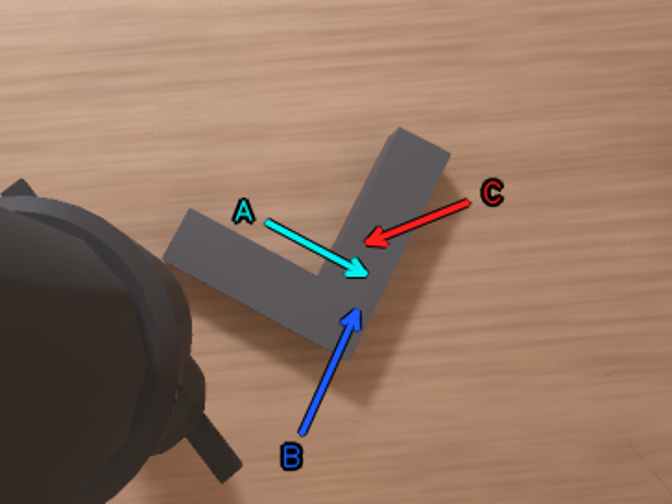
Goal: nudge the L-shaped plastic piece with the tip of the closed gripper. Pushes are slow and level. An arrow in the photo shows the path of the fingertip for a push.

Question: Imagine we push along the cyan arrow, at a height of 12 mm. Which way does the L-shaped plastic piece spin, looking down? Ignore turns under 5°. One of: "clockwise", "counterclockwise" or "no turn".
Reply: no turn
